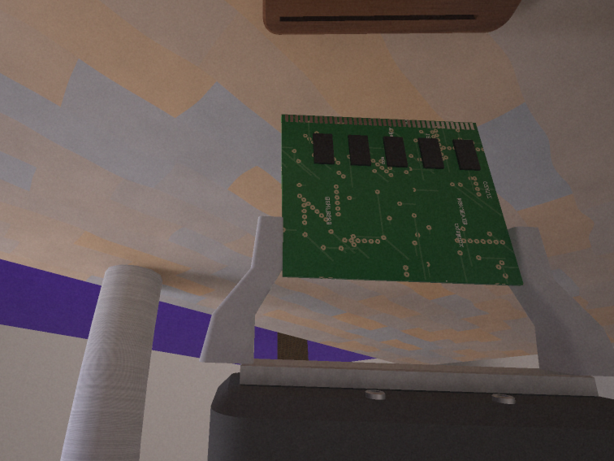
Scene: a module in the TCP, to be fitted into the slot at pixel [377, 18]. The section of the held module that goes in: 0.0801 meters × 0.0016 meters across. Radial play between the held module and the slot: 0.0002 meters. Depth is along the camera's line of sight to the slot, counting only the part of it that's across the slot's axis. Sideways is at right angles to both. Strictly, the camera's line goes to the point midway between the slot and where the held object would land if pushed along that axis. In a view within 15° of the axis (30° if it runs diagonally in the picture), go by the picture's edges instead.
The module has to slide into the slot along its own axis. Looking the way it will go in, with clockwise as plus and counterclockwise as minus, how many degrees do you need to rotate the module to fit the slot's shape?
-3°
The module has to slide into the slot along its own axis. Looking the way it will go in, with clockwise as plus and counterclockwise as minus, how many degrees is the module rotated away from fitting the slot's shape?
+3°
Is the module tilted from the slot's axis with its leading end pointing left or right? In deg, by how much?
Right, 4°
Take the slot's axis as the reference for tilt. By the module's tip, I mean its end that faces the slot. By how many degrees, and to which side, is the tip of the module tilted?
4° to the right
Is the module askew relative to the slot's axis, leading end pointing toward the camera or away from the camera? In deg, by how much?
Toward, 6°
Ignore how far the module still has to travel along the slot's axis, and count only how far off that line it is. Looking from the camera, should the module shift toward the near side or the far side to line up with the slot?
Near side
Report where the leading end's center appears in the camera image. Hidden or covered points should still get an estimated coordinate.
(378, 119)
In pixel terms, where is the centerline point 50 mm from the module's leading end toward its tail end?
(395, 230)
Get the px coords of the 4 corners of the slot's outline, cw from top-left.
(283, 16), (474, 14), (472, 19), (283, 21)
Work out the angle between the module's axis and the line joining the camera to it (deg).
50°
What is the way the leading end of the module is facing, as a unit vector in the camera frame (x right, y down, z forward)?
[0.03, -0.92, 0.39]
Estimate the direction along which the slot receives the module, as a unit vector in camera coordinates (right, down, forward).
[0.03, -0.86, 0.51]
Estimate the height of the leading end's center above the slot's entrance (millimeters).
36 mm
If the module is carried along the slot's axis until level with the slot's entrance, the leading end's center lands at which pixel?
(365, 66)
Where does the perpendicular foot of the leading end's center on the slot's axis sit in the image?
(394, 72)
